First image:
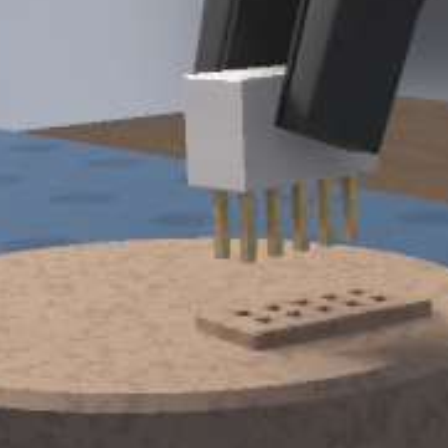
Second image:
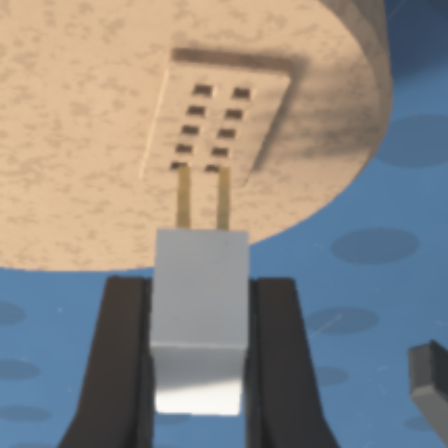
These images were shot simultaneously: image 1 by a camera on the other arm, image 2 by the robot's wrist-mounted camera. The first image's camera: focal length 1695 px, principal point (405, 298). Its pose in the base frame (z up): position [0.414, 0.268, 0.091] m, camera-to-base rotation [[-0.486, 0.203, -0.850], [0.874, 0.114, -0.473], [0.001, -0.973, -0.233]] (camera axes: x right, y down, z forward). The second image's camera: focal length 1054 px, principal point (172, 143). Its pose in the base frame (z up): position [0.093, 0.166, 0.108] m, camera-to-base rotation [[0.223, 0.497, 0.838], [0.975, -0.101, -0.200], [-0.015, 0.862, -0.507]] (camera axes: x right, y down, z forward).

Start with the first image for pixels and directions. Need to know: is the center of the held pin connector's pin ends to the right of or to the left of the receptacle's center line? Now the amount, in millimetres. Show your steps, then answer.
Leading end at (288, 248), receptacle at (315, 305)
Gap along the axis ≈ 8.8 mm
Pushed straight in, it lands at (289, 310)
Its miss has a component of 25.9 px to the left
Scale that way ≈ 7.04 px/mm
Offset = 25.9 / 7.04 = 3.7 mm
Final answer: 3.7 mm left
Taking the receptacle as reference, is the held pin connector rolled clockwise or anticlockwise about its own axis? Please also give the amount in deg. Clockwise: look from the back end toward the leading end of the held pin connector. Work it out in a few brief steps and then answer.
Across its leading end, its midline runs from (231, 260) to (341, 237)
Matched to the receptacle, that would run from (223, 259) to (350, 239)
So it's rolled about 10° anticlockwise
Final answer: 10° anticlockwise
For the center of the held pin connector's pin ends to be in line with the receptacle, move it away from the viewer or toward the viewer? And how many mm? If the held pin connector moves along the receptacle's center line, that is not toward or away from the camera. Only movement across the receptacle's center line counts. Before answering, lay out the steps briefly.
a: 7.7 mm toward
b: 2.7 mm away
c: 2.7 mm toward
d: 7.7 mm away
The first image: leading end at (288, 248), receptacle at (315, 305)
The second image: leading end at (204, 205), receptacle at (209, 133)
Let g be the gap along the axis, d the offset away from the first image's camera, and s the offset to the right in the first image
s ≈ -3.7 mm
In the first image it looks 7.9 mm out along the axis: 0.97 g + 0.24 d = 7.9
In the second image it looks -0.8 mm across the axis (right is positive): -0.69 d + 0.72 s = -0.8
Solving: g = 8.8 mm, d = -2.7 mm
Final answer: b
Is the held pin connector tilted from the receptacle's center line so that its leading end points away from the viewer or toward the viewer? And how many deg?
1° toward
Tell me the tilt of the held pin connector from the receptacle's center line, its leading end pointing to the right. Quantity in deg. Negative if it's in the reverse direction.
+1
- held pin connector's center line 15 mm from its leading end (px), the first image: (285, 141)
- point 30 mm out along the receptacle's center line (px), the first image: (312, 94)
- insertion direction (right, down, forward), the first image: [0.00, 0.97, 0.23]
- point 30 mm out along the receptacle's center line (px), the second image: (210, 342)
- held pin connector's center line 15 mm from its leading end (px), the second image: (200, 308)
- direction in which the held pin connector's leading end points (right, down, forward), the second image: [0.04, -0.86, 0.51]
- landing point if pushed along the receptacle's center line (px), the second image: (204, 149)
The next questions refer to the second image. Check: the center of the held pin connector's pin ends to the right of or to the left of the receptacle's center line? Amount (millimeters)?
0.8 mm left
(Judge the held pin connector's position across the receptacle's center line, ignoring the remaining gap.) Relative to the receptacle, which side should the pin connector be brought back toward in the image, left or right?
Right
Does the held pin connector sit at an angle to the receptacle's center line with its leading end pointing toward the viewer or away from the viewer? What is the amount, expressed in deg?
0°
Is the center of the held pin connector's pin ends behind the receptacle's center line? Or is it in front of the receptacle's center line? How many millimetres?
4.5 mm behind
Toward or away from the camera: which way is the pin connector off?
Away from the camera
